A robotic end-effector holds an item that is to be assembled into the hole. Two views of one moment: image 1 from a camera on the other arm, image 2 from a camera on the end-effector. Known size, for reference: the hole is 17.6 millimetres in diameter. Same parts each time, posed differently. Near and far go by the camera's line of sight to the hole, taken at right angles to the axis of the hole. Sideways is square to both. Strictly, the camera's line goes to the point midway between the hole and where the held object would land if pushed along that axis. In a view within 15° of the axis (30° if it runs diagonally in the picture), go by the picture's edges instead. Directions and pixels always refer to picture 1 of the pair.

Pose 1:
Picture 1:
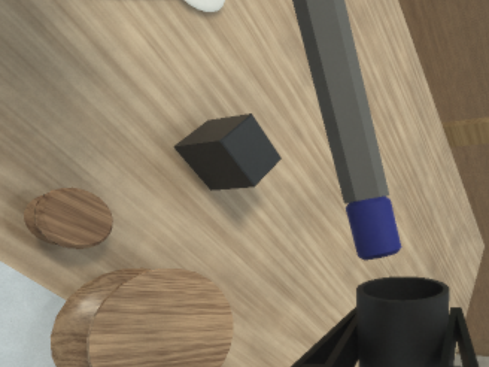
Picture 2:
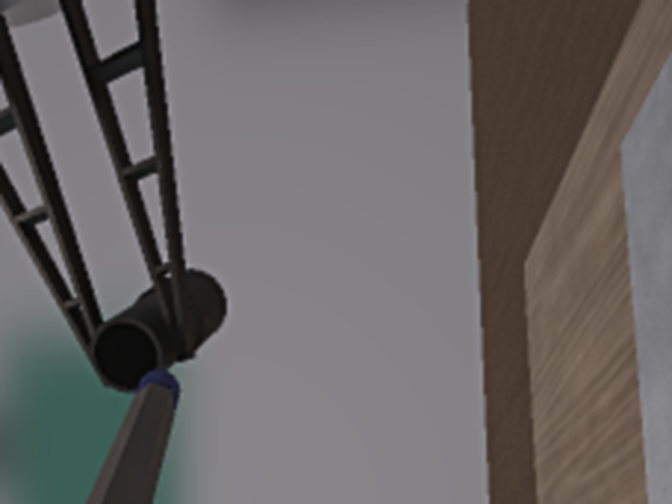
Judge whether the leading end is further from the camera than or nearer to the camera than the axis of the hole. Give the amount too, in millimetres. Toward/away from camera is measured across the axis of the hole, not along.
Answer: Further, 11.6 mm
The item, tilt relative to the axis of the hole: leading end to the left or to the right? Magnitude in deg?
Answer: Right, 13 degrees
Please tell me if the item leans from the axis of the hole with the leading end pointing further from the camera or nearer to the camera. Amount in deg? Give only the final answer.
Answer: Nearer, 5 degrees

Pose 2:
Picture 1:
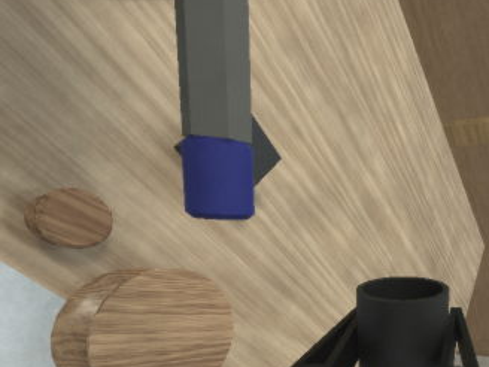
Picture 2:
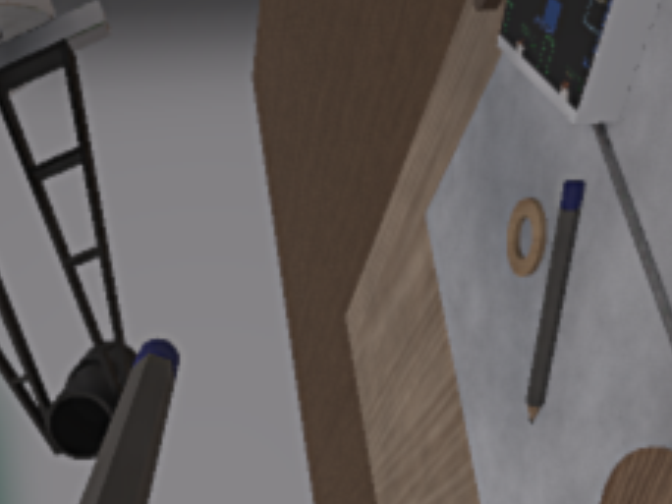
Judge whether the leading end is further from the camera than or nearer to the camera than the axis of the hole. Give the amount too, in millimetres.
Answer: Nearer, 0.1 mm
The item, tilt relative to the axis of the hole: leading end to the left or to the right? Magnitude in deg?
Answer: Left, 3 degrees
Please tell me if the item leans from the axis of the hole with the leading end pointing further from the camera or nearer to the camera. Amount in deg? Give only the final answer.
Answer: Nearer, 3 degrees

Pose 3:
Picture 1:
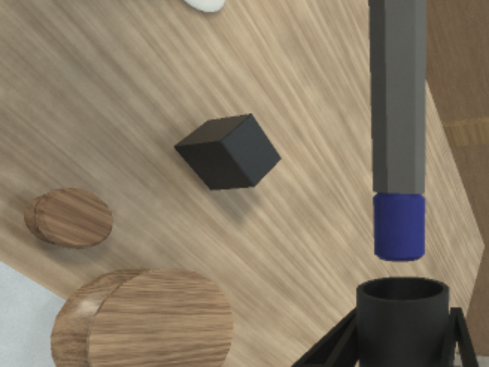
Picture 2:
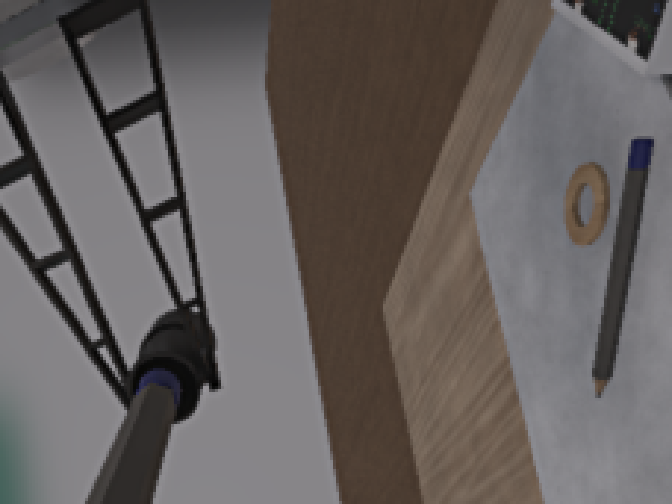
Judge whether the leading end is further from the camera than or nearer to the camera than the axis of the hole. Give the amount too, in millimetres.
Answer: Nearer, 1.4 mm
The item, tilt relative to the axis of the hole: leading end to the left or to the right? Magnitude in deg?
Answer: 0 degrees
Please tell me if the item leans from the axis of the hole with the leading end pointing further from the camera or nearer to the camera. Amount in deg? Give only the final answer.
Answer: Nearer, 1 degree

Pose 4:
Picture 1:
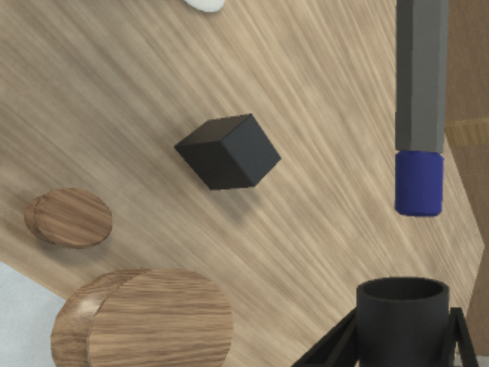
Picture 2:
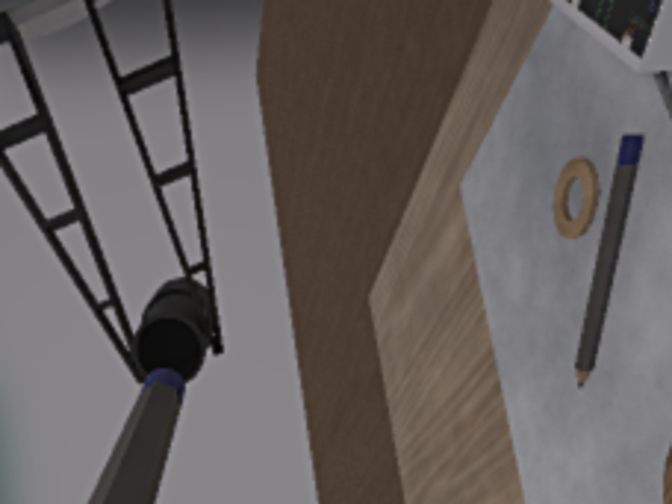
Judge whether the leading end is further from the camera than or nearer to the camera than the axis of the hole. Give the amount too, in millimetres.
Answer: Further, 5.5 mm
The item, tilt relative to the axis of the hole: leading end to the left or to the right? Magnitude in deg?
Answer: Left, 1 degree
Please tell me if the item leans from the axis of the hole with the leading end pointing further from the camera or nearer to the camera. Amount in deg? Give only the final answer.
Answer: 0 degrees

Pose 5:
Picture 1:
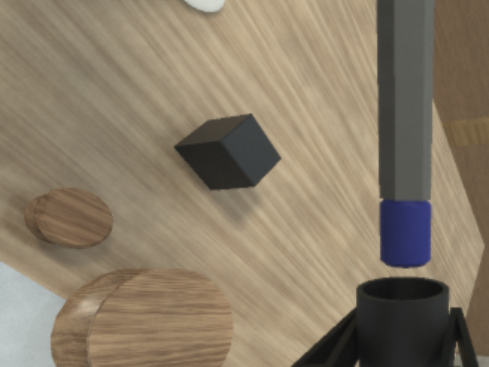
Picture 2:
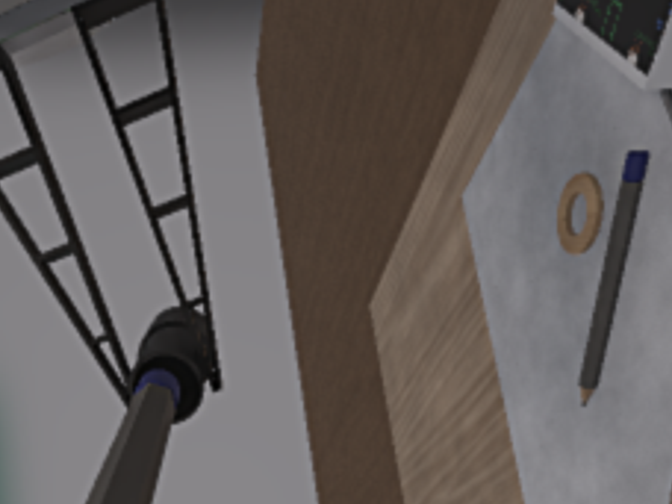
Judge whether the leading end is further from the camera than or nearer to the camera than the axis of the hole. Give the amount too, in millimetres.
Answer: Nearer, 1.7 mm
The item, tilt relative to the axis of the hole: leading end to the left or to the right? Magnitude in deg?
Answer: 0 degrees
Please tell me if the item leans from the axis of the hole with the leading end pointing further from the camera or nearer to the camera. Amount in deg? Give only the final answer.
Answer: 0 degrees

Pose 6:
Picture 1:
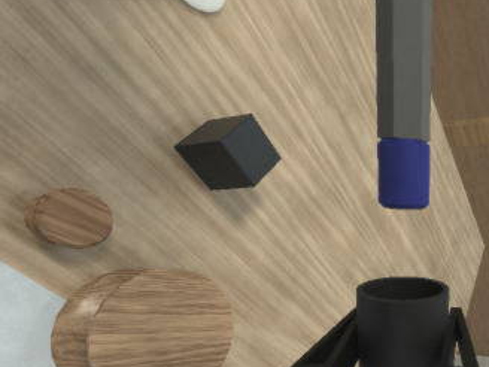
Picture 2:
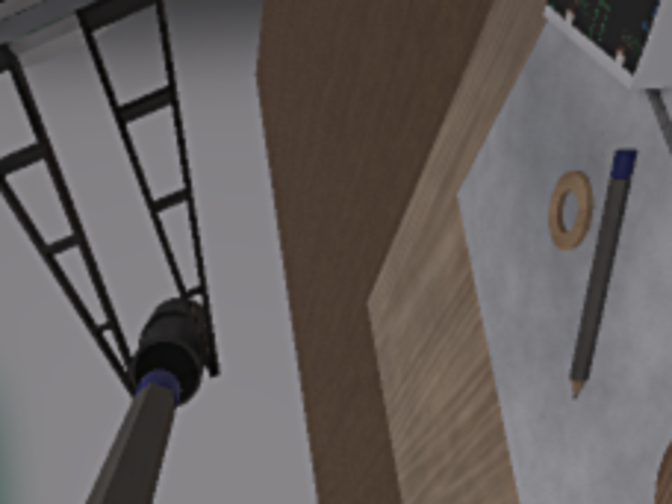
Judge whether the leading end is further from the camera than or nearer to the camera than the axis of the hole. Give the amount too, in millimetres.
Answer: 0.0 mm
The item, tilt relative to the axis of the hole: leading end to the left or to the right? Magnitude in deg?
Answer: 0 degrees
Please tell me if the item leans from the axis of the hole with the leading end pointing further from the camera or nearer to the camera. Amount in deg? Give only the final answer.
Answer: 0 degrees
